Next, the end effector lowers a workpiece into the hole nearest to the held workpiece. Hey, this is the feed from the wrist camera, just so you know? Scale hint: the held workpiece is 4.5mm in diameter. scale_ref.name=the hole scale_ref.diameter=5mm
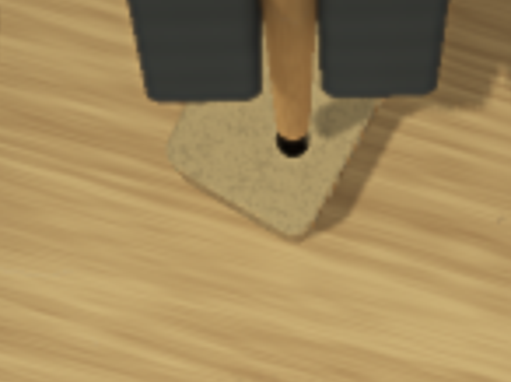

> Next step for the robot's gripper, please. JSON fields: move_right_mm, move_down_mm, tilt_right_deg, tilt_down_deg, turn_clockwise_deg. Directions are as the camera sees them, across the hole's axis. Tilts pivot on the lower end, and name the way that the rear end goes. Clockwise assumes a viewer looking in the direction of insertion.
{"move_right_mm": 0.0, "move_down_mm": -0.1, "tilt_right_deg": 0, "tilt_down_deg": 0, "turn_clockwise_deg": 0}
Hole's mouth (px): [293, 139]
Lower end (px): [292, 121]
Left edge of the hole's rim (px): [275, 139]
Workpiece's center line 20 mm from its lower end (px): [291, 82]
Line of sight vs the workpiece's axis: 11 degrees
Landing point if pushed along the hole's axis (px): [293, 140]
